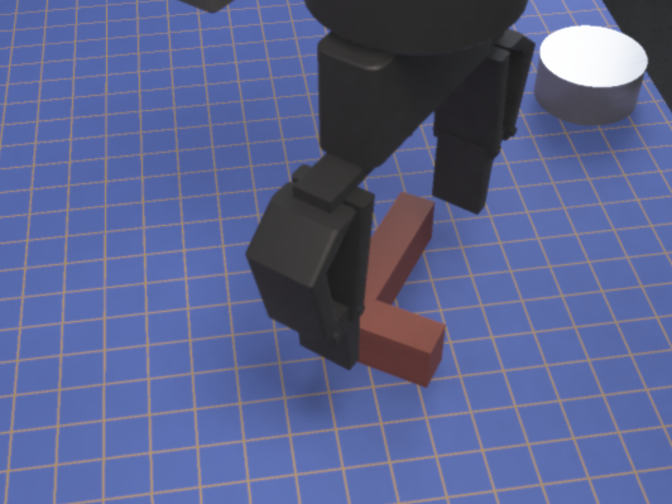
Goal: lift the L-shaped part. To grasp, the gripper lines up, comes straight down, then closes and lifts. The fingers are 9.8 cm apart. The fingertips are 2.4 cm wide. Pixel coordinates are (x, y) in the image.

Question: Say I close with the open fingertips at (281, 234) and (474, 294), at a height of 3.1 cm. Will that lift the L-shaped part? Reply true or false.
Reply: false
